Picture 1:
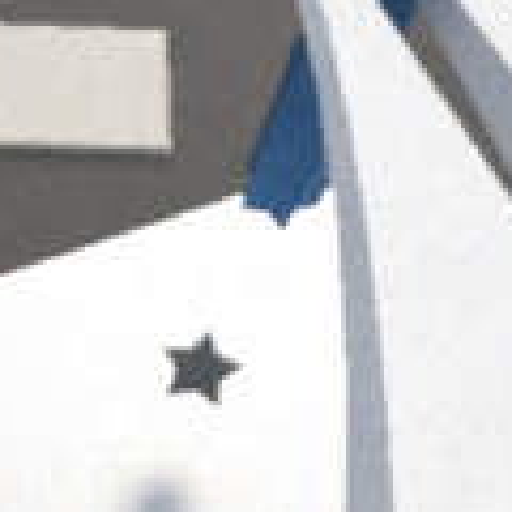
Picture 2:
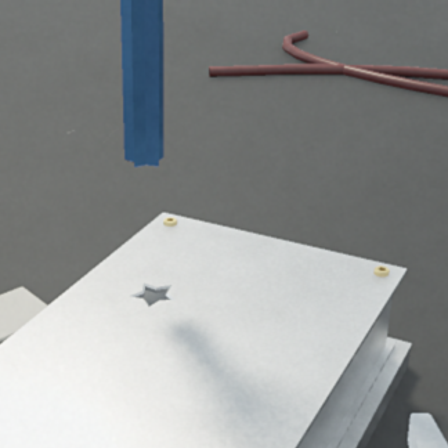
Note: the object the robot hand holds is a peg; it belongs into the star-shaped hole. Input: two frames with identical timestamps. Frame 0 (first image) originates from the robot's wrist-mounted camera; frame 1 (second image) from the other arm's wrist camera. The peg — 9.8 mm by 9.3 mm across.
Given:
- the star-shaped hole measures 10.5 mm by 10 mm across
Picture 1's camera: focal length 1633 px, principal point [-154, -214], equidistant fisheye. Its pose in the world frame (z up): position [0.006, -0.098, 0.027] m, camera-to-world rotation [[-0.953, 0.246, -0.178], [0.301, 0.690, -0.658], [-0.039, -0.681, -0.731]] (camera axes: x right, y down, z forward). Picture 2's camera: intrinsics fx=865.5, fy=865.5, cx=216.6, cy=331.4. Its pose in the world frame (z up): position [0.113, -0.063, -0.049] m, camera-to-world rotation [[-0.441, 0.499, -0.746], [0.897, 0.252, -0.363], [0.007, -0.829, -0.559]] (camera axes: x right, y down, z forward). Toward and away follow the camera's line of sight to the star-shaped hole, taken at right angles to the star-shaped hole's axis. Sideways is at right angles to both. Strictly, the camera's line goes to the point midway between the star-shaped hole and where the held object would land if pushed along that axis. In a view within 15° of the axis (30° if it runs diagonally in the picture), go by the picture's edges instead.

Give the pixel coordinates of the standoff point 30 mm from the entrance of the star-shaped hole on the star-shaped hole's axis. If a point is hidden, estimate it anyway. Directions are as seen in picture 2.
[149, 188]

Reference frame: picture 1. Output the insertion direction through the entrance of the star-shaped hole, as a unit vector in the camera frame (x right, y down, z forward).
[0.04, 0.68, 0.73]

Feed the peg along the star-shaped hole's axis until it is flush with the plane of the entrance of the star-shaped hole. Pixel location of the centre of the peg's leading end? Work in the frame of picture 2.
[149, 278]

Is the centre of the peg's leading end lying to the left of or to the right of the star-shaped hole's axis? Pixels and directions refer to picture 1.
right

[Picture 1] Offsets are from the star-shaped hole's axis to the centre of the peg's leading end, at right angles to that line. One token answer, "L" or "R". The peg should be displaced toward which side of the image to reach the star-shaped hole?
L

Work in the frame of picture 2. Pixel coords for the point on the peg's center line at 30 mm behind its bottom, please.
[143, 36]

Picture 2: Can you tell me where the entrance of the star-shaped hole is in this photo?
[153, 294]

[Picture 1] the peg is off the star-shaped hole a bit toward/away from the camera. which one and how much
away, 7.9 mm

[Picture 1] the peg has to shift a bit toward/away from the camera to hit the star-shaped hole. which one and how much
toward, 7.9 mm

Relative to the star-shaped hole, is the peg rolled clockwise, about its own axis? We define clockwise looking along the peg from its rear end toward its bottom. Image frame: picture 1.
yes

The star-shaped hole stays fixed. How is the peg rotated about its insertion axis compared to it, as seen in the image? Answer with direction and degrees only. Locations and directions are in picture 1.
clockwise 17.2 degrees

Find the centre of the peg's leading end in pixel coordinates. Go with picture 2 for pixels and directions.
[144, 161]

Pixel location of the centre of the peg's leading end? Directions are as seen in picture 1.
[276, 197]

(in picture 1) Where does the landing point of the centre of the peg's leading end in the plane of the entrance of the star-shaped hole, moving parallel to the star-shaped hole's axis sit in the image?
[229, 319]

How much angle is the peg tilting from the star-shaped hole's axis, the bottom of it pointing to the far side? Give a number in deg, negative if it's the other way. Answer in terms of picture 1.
-2.5

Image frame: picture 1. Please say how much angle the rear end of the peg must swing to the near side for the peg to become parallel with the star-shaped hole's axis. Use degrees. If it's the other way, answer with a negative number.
2.5

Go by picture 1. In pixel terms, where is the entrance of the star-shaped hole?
[200, 368]

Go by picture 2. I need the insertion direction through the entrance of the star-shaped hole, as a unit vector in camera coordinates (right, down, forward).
[-0.01, 0.83, 0.56]

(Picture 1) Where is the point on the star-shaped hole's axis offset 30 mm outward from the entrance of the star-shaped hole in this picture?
[239, 265]

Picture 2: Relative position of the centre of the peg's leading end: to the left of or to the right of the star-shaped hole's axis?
left

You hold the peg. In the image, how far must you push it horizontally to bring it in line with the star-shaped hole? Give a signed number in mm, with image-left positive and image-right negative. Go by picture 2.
-0.9 mm

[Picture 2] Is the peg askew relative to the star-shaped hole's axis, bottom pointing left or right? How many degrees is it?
left, 1.6°

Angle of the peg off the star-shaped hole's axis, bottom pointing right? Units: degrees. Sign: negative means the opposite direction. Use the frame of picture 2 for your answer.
-1.6
